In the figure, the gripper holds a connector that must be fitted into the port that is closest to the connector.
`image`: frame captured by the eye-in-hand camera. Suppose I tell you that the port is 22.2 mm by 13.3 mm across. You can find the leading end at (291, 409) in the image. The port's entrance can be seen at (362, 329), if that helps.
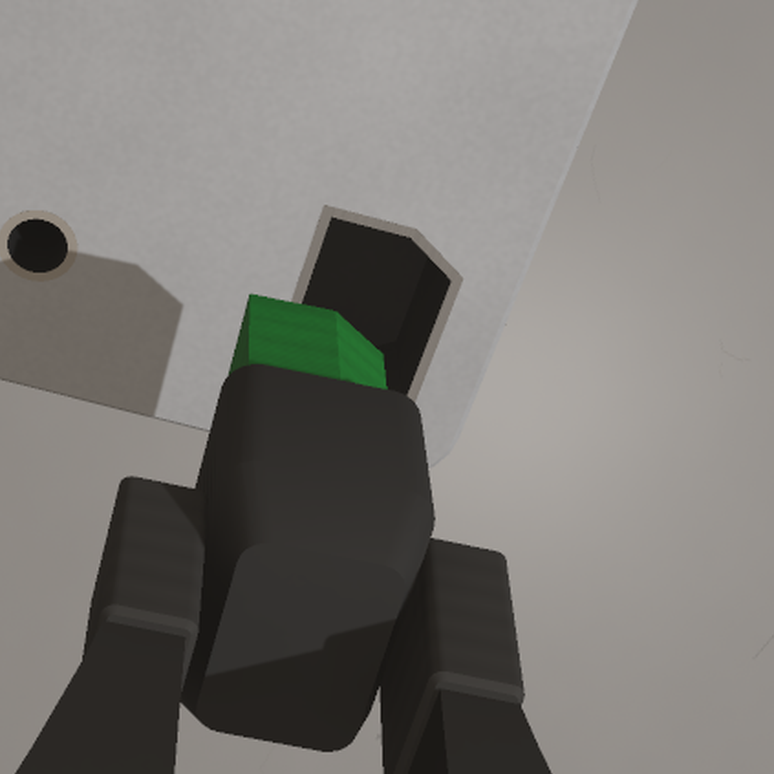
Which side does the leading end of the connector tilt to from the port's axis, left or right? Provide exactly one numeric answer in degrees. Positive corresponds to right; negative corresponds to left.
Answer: -1
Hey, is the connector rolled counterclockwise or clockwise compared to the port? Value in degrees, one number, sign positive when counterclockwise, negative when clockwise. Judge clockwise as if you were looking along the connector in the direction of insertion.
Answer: 3
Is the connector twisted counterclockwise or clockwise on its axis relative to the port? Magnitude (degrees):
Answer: Counterclockwise, 3°
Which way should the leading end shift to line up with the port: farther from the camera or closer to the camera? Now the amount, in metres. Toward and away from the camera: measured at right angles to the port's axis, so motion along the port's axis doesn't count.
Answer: Farther, 0.003 m
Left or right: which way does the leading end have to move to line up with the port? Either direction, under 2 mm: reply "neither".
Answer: Right
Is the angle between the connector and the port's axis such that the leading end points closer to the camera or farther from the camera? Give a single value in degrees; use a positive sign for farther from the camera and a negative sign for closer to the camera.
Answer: 1
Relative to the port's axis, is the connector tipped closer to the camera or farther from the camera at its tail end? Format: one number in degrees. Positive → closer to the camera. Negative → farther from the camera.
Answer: 1
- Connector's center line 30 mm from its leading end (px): (297, 612)
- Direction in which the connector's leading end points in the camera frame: [0.03, -0.50, 0.86]
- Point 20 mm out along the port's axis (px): (368, 439)
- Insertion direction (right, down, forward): [0.05, -0.51, 0.86]
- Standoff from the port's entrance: 0.019 m
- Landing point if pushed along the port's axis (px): (292, 309)
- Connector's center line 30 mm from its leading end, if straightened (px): (290, 616)
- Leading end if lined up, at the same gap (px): (368, 431)
